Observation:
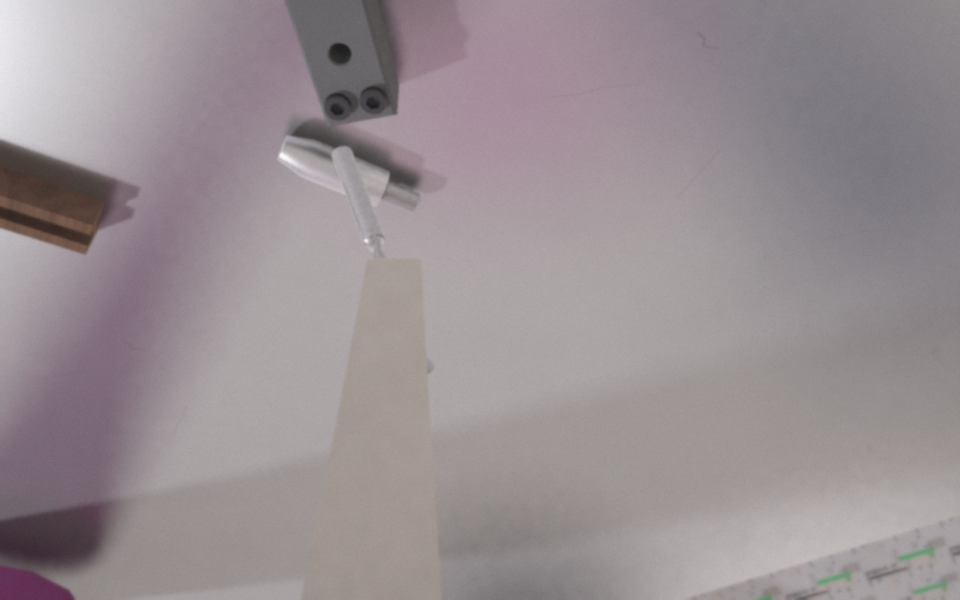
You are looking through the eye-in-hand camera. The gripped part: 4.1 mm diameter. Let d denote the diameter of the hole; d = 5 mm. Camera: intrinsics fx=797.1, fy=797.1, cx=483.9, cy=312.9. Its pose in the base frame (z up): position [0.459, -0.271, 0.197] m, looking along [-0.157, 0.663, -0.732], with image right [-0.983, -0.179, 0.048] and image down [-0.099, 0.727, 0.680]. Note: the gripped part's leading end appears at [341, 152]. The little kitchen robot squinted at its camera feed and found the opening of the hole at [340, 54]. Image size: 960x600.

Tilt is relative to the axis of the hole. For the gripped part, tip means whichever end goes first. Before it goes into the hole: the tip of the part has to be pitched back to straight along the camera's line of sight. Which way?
Away from the lens
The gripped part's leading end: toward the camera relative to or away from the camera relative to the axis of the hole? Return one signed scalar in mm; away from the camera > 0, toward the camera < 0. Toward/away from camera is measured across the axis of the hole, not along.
5.0
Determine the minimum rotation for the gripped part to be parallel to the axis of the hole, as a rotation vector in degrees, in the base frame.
[13, 21, 0]
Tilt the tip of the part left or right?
Right
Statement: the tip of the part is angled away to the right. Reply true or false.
false
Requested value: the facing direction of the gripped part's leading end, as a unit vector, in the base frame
[0.35, -0.21, -0.91]
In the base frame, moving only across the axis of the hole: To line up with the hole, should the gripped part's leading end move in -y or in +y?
-y
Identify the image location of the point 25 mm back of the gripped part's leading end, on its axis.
[377, 248]
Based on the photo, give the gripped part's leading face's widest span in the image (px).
16 px
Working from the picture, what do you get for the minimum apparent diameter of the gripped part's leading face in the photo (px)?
11 px
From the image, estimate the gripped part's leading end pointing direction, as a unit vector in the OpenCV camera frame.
[-0.35, -0.81, 0.47]
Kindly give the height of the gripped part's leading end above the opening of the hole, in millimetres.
31.9 mm
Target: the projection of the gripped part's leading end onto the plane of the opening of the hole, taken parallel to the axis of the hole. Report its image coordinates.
[352, 78]
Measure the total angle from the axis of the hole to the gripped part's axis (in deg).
24.4°
